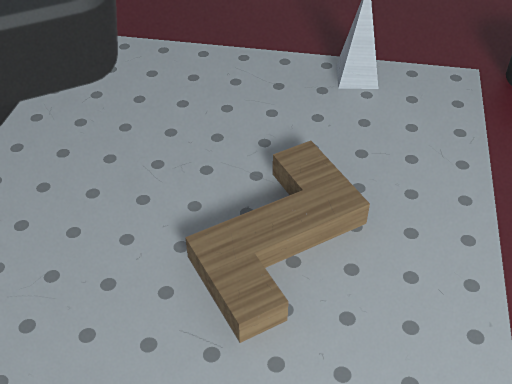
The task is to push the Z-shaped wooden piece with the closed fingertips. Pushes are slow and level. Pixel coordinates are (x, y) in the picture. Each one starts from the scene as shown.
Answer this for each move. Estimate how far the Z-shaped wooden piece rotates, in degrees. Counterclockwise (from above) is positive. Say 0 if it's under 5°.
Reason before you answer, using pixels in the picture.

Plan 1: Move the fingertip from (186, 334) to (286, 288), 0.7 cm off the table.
Center of mass: (279, 230)
Looking along the push, its line passes 3.9 cm right of the center of mass.
Pushing on the right turns it counterclockwise.
Answer: 25

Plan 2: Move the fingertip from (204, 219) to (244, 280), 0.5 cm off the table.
Center of mass: (279, 230)
Looking along the push, its line passes 3.5 cm right of the center of mass.
Pushing on the right turns it counterclockwise.
Answer: 39

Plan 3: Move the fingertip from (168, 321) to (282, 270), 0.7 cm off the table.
Center of mass: (279, 230)
Looking along the push, its line passes 2.6 cm right of the center of mass.
Pushing on the right turns it counterclockwise.
Answer: 25
